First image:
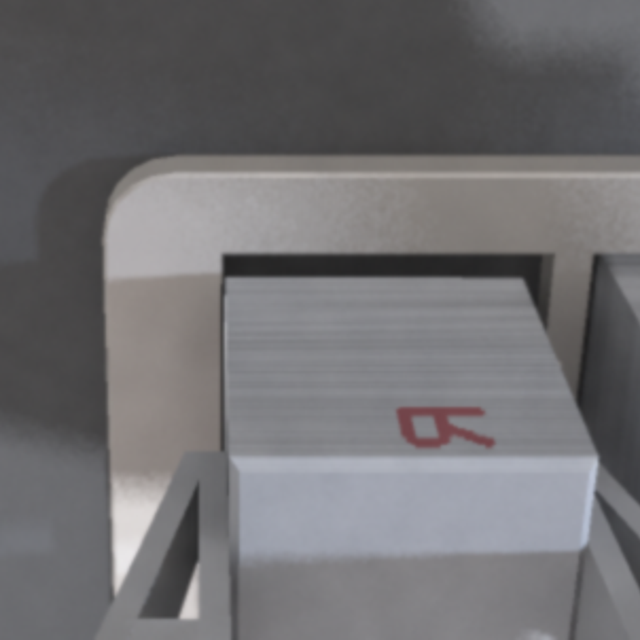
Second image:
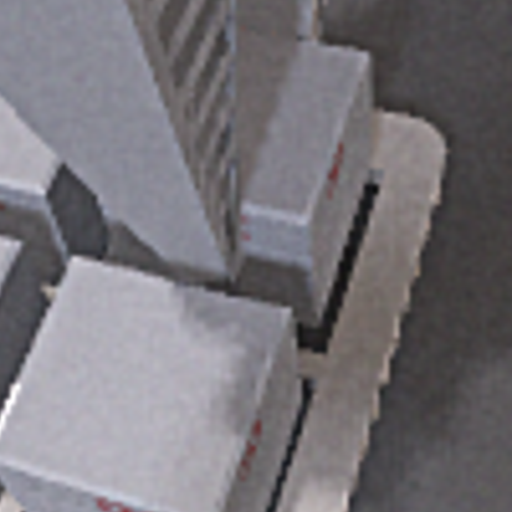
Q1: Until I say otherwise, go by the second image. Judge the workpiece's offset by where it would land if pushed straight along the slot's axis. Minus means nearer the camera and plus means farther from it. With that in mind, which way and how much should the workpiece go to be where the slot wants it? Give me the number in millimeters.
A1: -1.6 mm
